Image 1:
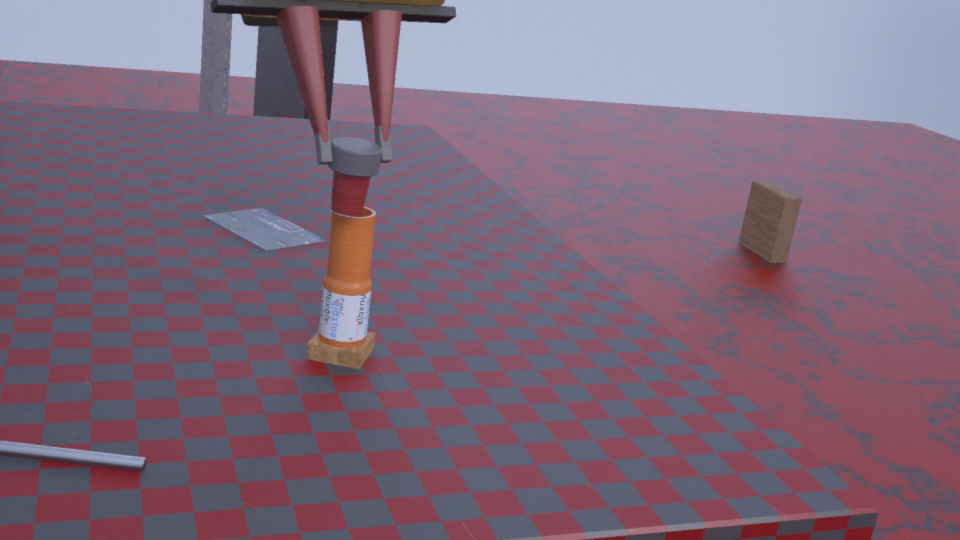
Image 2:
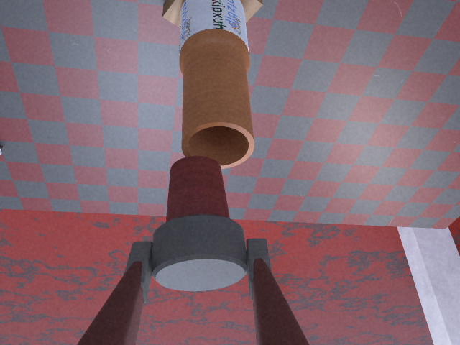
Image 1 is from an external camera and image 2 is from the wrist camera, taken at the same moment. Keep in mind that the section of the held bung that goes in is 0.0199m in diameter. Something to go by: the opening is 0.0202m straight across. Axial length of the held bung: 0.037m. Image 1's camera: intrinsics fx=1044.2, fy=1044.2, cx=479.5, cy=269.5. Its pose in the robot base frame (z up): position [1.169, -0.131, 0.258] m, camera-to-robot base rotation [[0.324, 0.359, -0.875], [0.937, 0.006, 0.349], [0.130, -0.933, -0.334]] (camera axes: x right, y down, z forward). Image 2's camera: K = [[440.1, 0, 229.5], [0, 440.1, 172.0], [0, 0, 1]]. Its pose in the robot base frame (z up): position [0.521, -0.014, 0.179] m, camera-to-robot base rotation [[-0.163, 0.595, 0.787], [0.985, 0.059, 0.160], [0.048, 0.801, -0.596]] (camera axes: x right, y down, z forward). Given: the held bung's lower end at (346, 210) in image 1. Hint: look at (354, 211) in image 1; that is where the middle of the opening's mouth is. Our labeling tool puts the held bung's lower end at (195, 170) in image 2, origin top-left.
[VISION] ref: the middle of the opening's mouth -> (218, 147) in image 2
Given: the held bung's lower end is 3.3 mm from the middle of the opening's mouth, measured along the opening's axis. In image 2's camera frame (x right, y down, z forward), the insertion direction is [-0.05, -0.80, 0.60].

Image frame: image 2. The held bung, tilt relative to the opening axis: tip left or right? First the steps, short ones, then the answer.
Tip at (195, 170)
30 mm back along its center line: (199, 253)
If it were straight, that would be at (196, 251)
The difference has a component of 3.4 px right
At about 3.36 px/mm, that's 3.4 / 3.36 = 1.0 mm
Its rear end leans asin(1.0 / 30) = 2° that way, so its tip points left
Final answer: left
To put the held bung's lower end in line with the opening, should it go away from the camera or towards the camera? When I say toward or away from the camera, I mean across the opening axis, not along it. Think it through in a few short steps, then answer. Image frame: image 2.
Image 2: tip at (195, 170), opening at (218, 147)
Image 1: tip at (346, 210), opening at (354, 211)
Let g be the gap along the axis, d the offset away from image 2's camera, and s the offset to the right in image 2
s ≈ -7.6 mm
In image 2 it looks 7.5 mm out along the axis: 0.77 g + 0.64 d + 0.02 s = 7.5
In image 1 it looks 0.2 mm out along the axis: 0.96 g - 0.27 d + 0.11 s = 0.2
Solving: g = 3.3 mm, d = 8.0 mm
Final answer: towards
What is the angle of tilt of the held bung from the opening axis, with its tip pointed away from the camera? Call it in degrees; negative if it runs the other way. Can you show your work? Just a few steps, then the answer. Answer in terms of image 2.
If it were straight, the held bung would be seen about 53° from end-on
It's seen about 56° from end-on
Its rear end leans 56 - 53 = 3° away from the camera, so its tip points towards the camera
Final answer: -3
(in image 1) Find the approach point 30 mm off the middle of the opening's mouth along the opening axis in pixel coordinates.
(359, 158)
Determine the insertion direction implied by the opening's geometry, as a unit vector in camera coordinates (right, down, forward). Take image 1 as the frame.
[-0.13, 0.93, 0.33]
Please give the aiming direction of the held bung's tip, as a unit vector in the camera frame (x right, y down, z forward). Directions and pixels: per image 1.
[-0.18, 0.91, 0.36]
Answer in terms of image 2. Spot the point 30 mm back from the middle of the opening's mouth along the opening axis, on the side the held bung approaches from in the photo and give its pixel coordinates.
(221, 227)
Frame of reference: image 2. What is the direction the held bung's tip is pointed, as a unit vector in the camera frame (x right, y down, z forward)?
[-0.08, -0.83, 0.55]
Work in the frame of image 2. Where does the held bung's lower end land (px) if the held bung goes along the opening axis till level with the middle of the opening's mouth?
(195, 162)
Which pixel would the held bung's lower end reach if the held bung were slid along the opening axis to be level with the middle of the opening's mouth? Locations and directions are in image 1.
(346, 216)
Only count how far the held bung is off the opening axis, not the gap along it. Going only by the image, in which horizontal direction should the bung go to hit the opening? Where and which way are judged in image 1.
Rightward
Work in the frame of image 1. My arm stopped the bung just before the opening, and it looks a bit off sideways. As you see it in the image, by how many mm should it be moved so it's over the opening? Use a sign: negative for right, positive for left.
-4.1 mm
